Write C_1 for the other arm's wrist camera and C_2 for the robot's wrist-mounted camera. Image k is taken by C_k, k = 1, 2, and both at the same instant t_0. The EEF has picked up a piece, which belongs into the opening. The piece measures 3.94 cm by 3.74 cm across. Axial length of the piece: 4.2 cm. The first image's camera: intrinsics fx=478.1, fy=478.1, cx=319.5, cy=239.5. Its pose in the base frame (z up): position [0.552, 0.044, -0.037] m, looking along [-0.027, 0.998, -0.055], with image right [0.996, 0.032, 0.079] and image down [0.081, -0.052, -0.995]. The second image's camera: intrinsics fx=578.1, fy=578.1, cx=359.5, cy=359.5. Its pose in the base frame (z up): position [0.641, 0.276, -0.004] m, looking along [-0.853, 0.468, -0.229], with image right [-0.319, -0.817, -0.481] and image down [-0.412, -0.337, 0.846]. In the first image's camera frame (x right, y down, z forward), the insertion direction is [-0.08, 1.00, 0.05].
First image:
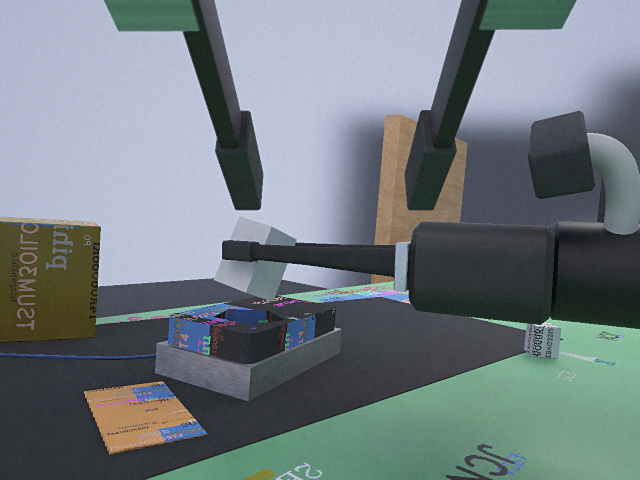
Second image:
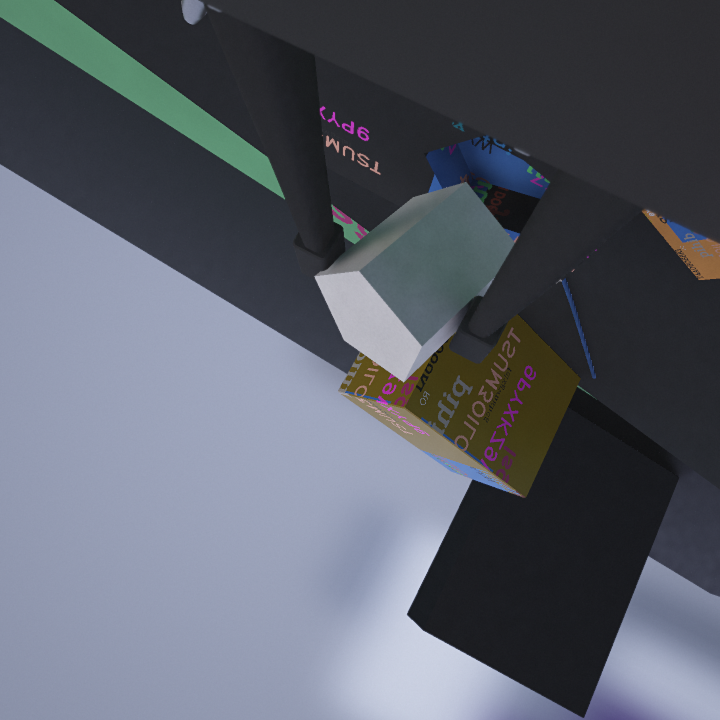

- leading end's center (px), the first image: [242, 290]
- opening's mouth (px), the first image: [249, 315]
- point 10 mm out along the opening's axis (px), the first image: [250, 300]
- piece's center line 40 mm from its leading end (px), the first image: [265, 231]
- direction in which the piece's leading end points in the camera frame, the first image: [-0.35, 0.93, -0.12]
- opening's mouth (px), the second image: [491, 188]
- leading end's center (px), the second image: [463, 239]
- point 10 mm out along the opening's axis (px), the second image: [476, 215]
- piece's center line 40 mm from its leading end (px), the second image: [373, 319]
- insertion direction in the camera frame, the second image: [0.48, -0.85, 0.23]
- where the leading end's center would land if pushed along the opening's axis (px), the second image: [485, 199]
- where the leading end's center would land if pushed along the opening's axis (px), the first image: [241, 314]
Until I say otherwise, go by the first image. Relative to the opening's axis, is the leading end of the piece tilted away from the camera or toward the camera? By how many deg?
toward, 8°
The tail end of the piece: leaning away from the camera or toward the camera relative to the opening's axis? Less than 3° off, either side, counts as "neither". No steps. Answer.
away
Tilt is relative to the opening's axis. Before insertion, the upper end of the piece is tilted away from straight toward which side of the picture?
Right
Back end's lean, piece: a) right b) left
a
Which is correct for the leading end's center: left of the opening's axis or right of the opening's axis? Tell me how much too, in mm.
left, 5 mm
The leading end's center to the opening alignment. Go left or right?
right
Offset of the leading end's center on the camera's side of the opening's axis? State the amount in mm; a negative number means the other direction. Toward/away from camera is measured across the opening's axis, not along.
-4
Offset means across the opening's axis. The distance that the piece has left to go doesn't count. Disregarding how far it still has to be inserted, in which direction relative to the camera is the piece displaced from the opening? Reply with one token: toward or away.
away
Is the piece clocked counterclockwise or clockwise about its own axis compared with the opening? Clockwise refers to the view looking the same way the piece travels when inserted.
counterclockwise
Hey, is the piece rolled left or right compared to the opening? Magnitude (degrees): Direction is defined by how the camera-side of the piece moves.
right, 4°
